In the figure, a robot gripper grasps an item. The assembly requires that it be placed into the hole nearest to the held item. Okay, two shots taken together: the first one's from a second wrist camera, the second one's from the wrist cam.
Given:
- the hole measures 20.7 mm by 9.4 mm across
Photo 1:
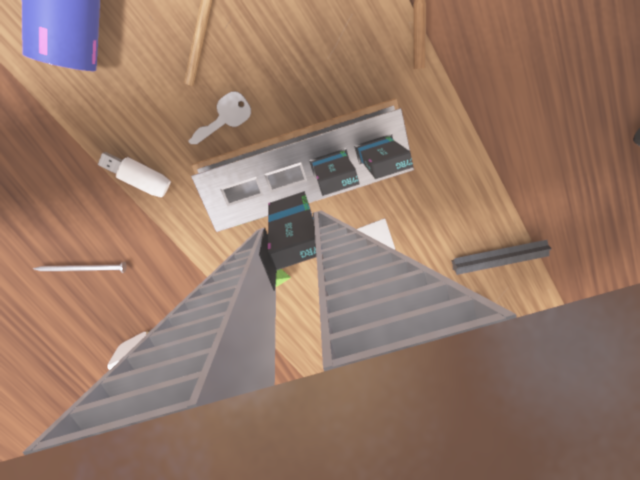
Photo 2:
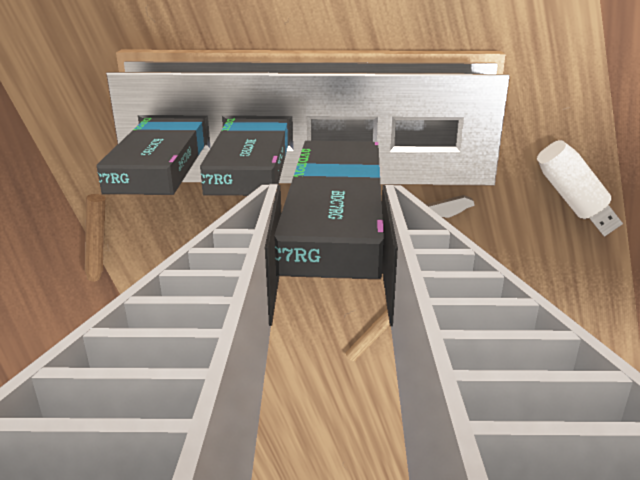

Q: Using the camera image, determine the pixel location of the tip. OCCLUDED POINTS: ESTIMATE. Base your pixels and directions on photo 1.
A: [289, 203]
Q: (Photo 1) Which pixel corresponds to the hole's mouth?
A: [285, 177]
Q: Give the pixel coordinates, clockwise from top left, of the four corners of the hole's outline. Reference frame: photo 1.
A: [266, 175], [299, 165], [304, 179], [272, 190]
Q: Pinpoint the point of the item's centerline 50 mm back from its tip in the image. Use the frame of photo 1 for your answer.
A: [294, 243]
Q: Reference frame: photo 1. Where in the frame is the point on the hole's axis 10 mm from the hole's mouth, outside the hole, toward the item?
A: [285, 182]
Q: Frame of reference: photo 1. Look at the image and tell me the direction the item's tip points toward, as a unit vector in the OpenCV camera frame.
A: [-0.12, -0.41, 0.91]
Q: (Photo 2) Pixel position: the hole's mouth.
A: [342, 134]
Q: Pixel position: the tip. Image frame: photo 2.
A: [341, 155]
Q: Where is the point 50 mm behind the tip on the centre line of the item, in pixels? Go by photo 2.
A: [331, 235]
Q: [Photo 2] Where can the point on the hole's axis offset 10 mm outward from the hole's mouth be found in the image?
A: [341, 143]
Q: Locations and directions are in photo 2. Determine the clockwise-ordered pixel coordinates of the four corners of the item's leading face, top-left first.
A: [307, 142], [375, 143], [374, 168], [308, 166]
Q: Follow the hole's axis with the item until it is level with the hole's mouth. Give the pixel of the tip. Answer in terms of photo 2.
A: [341, 119]
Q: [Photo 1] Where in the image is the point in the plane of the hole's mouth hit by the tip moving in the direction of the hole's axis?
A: [288, 185]
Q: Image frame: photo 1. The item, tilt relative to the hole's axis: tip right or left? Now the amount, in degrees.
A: Left, 2.4 deg
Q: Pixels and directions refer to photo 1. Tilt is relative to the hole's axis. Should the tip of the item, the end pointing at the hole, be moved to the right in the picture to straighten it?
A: Yes
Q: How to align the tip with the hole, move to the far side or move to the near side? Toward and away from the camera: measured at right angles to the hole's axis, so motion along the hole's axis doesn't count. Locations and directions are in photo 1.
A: Near side
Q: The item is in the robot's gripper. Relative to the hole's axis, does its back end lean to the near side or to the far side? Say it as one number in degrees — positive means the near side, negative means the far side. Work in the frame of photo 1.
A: -0.5
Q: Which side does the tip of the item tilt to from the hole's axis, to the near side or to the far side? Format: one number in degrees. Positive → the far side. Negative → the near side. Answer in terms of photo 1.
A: -0.5
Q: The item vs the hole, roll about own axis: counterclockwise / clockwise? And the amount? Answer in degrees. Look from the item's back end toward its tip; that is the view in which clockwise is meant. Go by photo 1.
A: 0.0 deg
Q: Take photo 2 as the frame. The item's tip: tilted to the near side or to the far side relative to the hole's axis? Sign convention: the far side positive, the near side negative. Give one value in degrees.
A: 1.2
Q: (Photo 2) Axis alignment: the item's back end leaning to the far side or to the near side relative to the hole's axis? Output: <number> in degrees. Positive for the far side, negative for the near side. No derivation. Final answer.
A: -1.2
